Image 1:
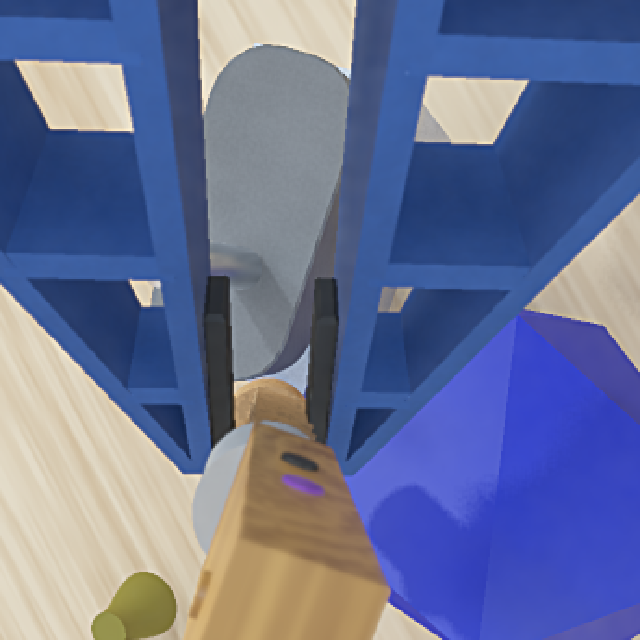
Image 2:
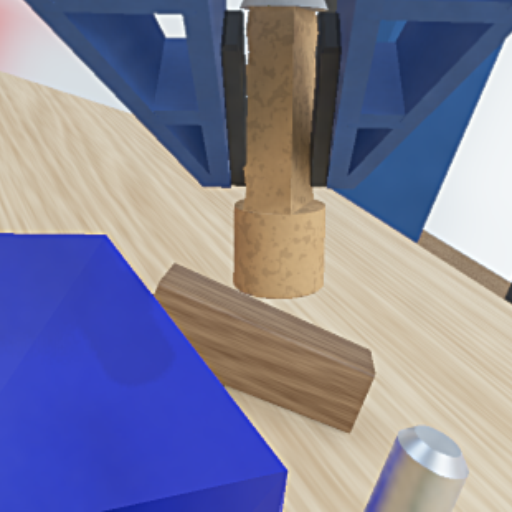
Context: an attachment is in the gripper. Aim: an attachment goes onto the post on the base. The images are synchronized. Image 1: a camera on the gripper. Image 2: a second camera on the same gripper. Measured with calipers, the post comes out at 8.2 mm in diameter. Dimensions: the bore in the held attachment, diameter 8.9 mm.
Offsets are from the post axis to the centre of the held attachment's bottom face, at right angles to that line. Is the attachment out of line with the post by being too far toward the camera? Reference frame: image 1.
Yes
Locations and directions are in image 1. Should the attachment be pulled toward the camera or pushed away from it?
pushed
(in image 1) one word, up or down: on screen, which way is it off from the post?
down
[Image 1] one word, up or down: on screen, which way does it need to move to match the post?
up
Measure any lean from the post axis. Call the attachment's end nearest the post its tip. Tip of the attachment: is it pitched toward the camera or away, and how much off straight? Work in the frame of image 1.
Away, 22°
